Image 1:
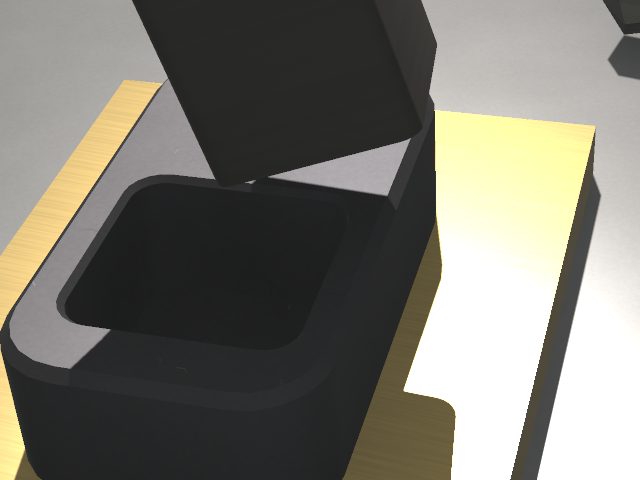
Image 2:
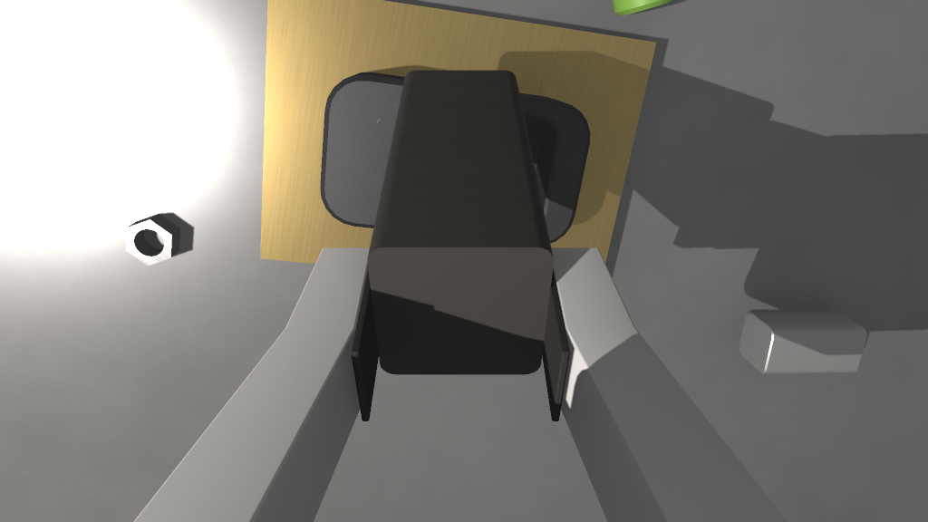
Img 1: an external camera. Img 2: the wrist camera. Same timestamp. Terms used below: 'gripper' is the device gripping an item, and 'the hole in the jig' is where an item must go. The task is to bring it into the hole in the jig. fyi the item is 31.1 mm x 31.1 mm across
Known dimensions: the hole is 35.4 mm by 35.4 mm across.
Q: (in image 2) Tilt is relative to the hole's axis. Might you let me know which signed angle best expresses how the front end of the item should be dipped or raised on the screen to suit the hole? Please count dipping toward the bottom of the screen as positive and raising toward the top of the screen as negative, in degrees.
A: +18°
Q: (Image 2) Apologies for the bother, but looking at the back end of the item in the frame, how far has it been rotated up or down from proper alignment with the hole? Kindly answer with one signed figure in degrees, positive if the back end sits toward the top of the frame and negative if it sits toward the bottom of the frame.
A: -18°
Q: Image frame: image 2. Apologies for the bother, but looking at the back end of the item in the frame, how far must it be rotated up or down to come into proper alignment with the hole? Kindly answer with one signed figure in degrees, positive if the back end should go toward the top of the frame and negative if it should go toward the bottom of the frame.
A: +18°
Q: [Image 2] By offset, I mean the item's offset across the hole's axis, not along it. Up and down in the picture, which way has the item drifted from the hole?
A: Up
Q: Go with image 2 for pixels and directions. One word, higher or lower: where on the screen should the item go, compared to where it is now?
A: lower
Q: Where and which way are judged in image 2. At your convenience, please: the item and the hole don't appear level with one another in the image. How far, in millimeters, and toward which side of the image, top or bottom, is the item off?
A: Toward the top, 17.1 mm
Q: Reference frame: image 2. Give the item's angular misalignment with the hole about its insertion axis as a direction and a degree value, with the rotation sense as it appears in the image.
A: anticlockwise 9 deg
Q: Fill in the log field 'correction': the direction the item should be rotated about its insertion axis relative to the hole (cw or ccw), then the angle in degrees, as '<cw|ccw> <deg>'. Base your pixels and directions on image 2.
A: cw 9
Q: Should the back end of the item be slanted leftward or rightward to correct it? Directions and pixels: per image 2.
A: It should be slanted rightward.
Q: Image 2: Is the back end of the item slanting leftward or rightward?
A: It slants leftward.
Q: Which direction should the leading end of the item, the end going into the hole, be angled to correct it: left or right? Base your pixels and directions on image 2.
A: left
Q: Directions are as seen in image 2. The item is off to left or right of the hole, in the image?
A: Left
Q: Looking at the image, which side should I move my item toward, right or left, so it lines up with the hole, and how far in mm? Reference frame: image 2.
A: Right, 13.8 mm
